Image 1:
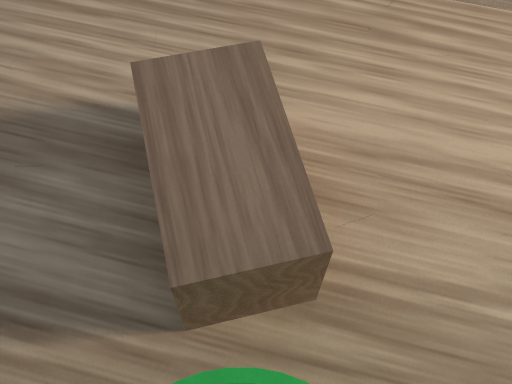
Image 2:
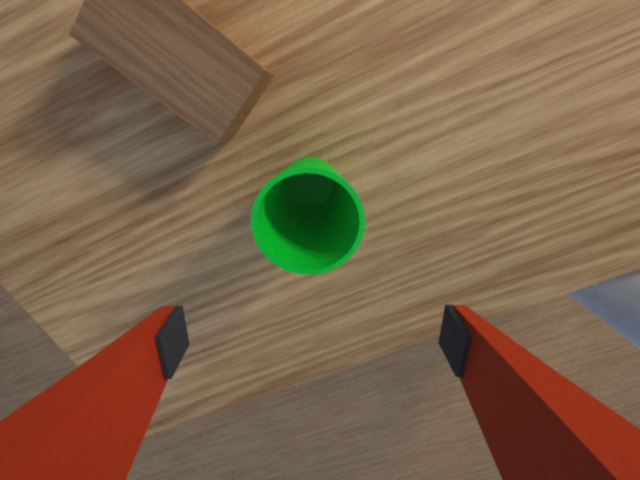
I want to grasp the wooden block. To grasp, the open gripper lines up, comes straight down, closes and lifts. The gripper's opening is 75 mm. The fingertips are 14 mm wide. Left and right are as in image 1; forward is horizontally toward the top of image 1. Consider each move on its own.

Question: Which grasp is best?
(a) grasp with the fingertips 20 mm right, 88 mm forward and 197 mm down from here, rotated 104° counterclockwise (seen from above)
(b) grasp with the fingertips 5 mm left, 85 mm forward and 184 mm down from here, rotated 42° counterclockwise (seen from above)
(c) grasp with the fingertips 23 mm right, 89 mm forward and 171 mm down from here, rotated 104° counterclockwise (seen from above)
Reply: (b)

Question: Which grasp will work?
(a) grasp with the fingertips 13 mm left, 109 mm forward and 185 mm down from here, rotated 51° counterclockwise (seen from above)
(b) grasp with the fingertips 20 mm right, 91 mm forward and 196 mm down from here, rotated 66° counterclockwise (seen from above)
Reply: (a)

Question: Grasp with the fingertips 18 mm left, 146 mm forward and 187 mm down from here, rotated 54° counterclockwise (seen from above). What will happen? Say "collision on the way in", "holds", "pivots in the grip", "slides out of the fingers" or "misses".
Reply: holds
